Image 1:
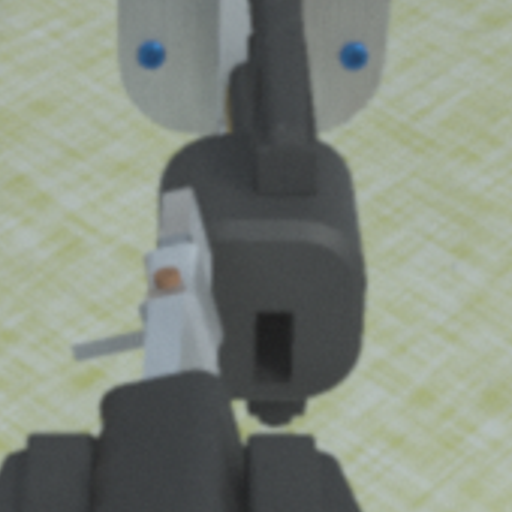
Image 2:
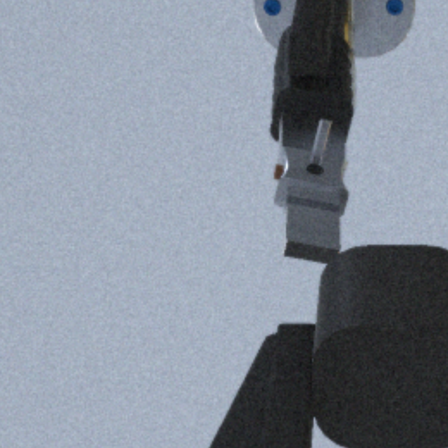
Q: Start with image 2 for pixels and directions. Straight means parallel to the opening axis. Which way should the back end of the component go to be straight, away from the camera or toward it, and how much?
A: Away from the camera, 2 degrees.
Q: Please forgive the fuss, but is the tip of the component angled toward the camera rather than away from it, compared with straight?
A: No
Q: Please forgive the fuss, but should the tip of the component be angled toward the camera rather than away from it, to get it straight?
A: Yes
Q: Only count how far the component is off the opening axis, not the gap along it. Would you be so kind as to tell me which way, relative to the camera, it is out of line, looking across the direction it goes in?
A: Toward the camera
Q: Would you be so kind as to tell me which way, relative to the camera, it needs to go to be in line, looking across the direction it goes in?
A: Away from the camera
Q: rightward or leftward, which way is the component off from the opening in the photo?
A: leftward
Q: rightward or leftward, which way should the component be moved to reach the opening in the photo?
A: rightward
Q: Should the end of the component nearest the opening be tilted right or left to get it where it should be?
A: left
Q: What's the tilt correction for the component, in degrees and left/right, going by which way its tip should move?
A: 3° left
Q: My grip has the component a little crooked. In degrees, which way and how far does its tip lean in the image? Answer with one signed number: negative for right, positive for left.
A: -3°
